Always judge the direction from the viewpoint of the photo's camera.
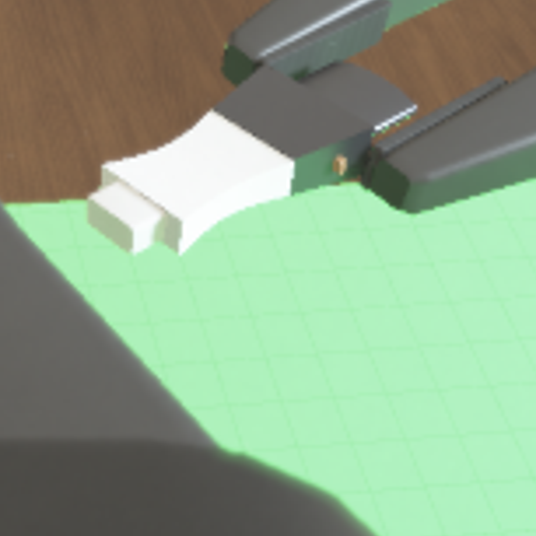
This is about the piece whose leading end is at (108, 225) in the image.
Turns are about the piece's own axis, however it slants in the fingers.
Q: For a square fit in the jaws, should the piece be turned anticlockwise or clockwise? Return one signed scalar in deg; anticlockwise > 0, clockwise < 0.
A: -8
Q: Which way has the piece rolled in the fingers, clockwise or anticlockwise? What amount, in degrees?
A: 8 degrees anticlockwise
